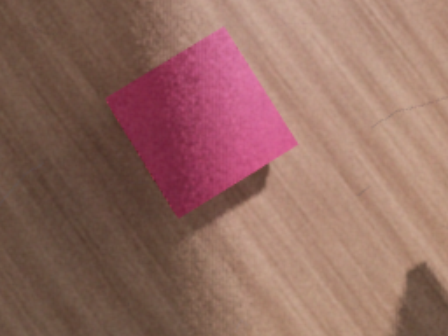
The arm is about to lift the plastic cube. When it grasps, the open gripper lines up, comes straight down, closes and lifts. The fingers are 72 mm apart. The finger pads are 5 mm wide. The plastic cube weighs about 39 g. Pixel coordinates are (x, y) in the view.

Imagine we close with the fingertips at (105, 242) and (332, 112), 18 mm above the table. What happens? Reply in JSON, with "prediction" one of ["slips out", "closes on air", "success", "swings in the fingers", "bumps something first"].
{"prediction": "success"}
